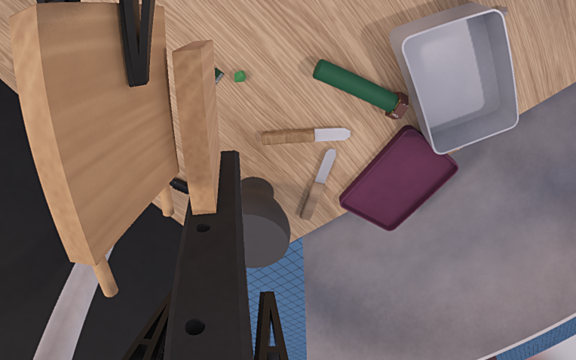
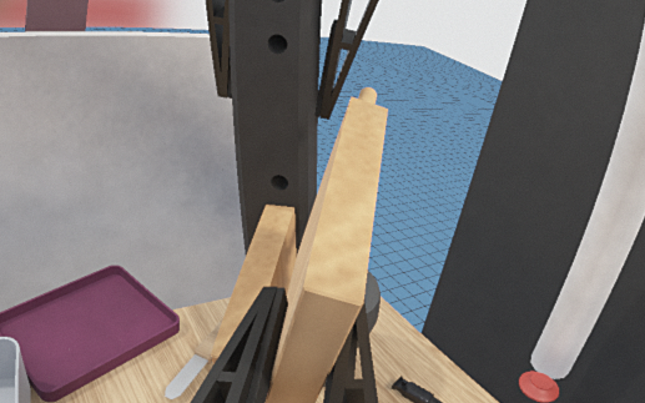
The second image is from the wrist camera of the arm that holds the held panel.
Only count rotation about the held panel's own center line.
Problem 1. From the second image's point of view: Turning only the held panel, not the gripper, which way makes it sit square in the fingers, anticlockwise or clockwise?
anticlockwise
